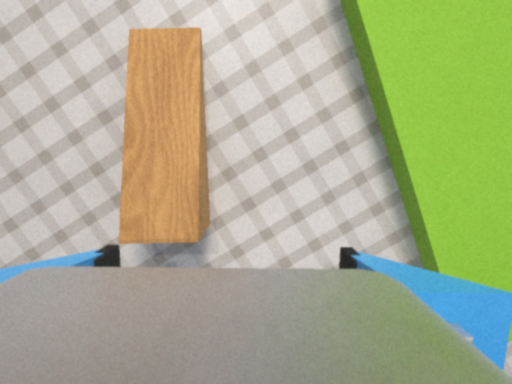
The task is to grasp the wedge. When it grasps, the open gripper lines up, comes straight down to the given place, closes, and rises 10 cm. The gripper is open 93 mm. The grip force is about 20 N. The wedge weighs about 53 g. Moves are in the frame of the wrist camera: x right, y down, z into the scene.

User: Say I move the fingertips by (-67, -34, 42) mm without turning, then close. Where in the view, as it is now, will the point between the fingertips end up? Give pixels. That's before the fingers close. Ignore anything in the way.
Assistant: (122, 186)

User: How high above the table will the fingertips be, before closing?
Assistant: 9 mm

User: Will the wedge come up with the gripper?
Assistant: No.

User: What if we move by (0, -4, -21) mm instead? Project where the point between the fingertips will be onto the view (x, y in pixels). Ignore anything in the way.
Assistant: (224, 266)

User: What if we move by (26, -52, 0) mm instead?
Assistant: (290, 140)
